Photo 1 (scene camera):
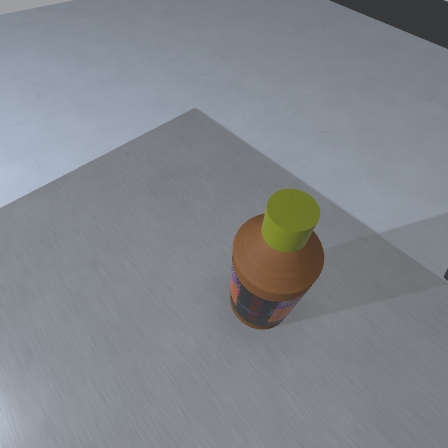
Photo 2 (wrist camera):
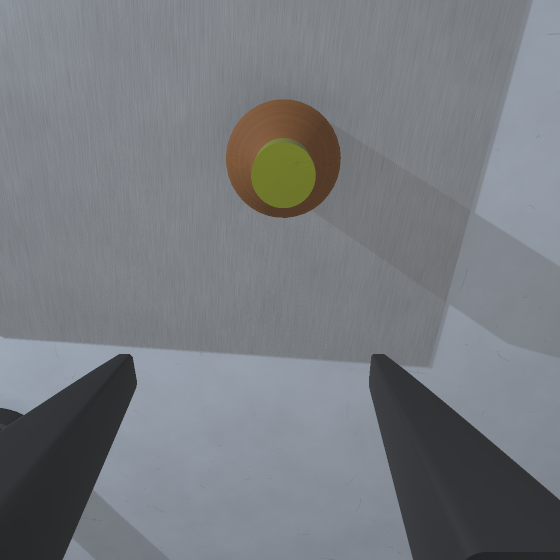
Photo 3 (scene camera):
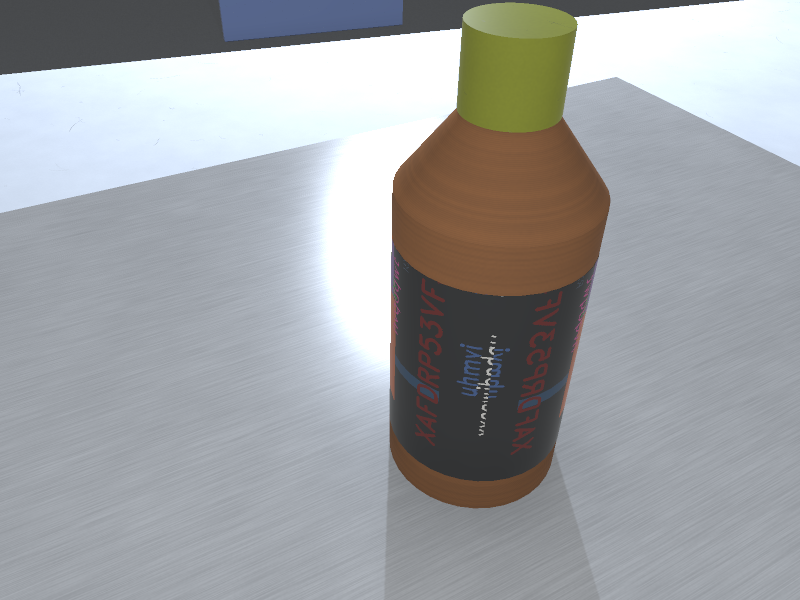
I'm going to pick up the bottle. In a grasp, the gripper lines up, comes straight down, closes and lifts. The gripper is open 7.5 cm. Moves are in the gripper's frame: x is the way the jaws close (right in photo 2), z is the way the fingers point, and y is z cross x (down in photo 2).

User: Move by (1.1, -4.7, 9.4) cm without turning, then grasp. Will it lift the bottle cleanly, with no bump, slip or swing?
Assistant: Yes.
